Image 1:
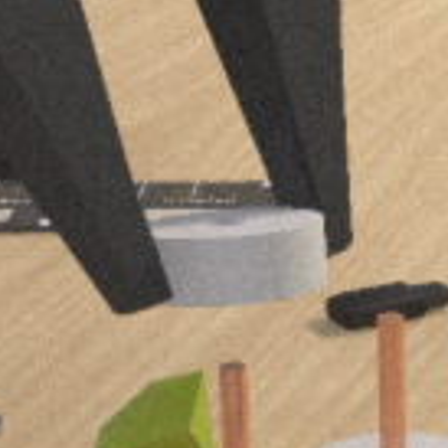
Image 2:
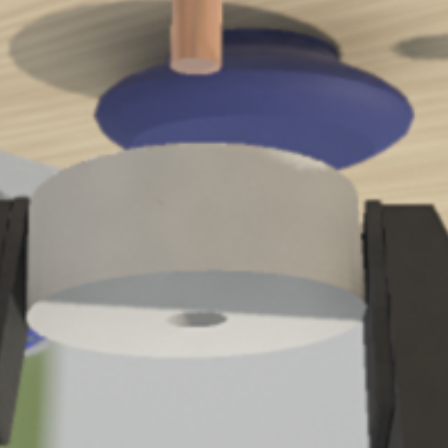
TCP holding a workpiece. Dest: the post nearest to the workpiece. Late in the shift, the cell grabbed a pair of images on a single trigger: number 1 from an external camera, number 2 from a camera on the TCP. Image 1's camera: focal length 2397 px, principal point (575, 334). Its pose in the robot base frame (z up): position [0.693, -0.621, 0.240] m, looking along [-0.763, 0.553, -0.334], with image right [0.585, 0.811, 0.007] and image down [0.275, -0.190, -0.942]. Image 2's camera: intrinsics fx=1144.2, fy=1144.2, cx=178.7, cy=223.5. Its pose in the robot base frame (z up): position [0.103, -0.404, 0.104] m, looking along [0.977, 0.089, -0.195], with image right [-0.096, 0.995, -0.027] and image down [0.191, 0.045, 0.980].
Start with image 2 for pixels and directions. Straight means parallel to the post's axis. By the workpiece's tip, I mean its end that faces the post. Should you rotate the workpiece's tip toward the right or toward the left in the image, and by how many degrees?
Toward the right, 3°
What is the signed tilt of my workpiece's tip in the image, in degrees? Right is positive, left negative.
-3°
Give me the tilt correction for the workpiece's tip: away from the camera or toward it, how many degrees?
Toward the camera, 8°
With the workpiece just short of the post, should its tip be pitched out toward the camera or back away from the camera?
Out toward the camera
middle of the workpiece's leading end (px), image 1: (233, 289)
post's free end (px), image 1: (232, 366)
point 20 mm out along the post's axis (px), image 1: (229, 281)
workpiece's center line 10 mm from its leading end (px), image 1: (229, 244)
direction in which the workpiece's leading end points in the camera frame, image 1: [0.05, 0.98, 0.20]
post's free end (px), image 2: (195, 66)
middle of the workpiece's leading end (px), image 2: (193, 207)
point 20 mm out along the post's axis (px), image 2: (191, 217)
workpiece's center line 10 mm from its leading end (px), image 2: (195, 282)
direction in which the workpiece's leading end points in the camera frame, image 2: [-0.02, -0.94, 0.33]
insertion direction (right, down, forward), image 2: [0.03, -0.98, 0.19]
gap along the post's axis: 18.4 mm
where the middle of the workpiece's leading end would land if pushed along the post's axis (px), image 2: (197, 69)
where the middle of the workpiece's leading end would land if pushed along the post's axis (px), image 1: (236, 367)
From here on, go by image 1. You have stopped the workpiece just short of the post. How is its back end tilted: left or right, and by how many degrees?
Left, 2°
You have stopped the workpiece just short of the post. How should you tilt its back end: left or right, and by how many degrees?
Right, 2°
